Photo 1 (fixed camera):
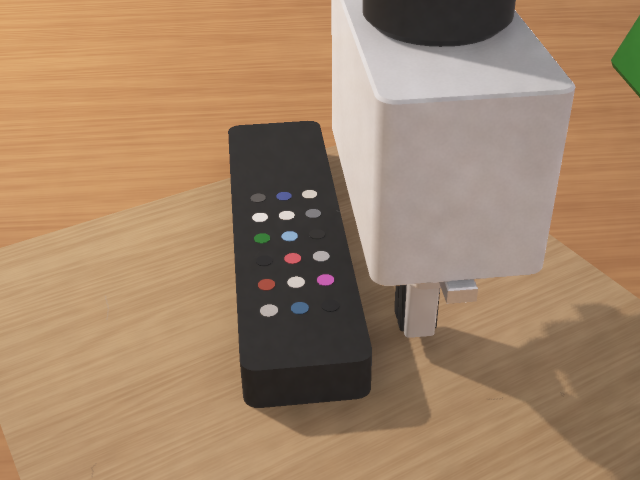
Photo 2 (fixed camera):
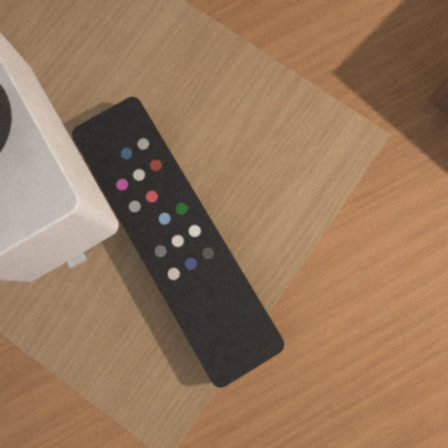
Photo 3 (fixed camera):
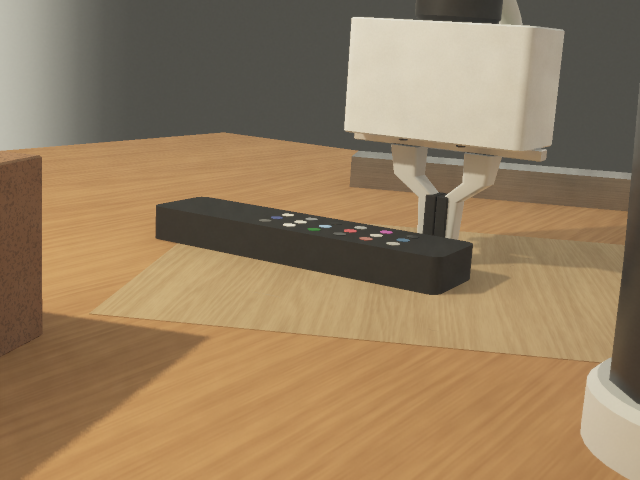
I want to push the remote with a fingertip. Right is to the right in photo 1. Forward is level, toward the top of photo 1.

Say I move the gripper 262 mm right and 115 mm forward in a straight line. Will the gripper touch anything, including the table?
Yes.
